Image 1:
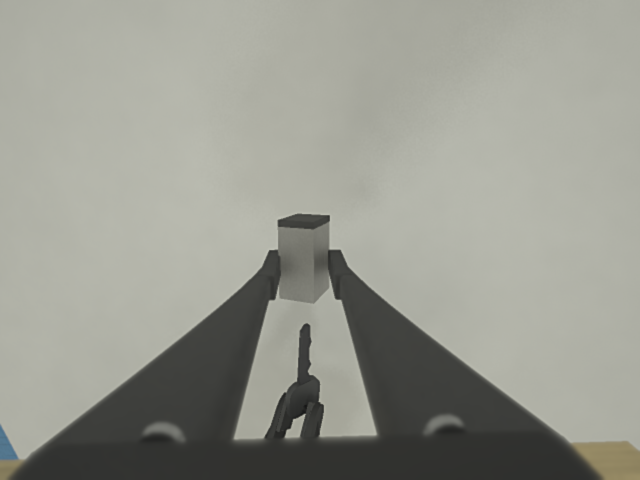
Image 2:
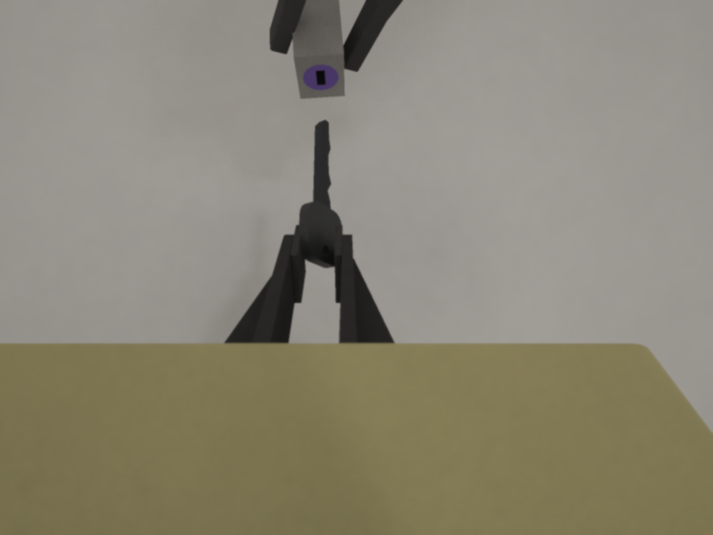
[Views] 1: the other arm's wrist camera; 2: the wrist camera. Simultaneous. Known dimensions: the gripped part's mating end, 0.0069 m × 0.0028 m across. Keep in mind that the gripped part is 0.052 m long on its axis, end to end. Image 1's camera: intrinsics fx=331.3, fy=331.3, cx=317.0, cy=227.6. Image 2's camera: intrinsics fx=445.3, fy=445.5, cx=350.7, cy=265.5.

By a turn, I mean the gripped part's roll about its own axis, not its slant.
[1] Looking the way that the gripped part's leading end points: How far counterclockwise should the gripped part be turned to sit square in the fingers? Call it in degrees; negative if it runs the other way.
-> -31
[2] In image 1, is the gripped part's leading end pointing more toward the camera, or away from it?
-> Toward
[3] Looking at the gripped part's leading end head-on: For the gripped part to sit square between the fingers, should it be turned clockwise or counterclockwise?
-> Counterclockwise
